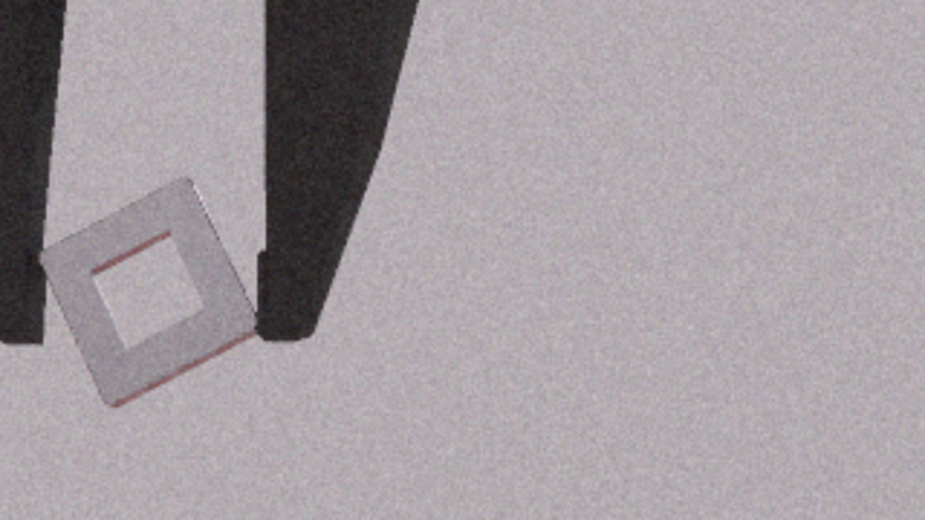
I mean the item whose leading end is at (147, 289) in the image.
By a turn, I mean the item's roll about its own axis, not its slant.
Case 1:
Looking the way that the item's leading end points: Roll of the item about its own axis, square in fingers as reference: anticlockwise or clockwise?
clockwise

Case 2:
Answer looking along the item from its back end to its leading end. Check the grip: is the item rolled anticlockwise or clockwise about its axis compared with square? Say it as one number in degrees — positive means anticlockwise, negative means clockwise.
-27

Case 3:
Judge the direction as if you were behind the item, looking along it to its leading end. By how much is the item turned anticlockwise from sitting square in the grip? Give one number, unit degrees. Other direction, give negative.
-27

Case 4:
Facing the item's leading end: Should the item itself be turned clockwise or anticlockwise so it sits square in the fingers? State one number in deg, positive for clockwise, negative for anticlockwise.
27
